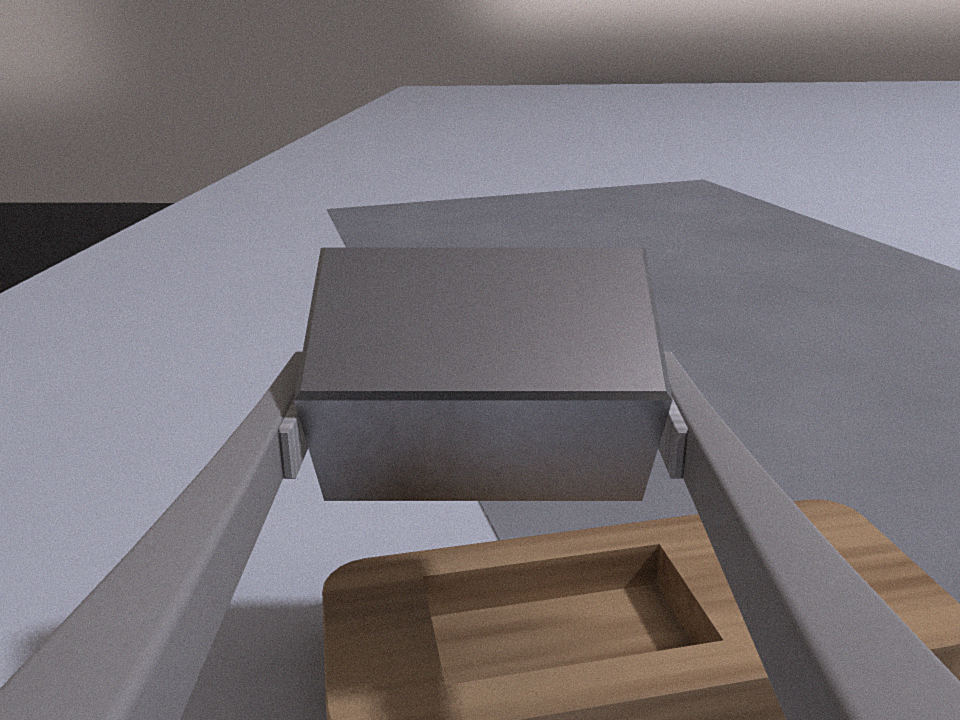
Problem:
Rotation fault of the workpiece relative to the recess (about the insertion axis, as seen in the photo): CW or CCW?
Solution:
CW
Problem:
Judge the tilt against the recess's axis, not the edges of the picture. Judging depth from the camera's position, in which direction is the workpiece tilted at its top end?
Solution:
Toward the camera's position
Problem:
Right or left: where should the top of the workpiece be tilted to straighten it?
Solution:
left
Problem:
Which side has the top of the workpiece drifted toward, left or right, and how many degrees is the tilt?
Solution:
Right, 2°
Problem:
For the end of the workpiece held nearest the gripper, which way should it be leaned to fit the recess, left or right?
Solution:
left
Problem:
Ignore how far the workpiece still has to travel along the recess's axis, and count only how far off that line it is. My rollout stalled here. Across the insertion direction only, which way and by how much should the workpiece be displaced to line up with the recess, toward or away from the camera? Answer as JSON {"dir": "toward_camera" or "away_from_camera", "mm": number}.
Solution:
{"dir": "away_from_camera", "mm": 3.1}
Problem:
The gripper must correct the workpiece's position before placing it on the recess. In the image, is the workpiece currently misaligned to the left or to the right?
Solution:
To the left
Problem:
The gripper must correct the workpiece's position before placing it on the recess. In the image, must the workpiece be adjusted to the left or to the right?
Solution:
To the right
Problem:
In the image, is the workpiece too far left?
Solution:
Yes
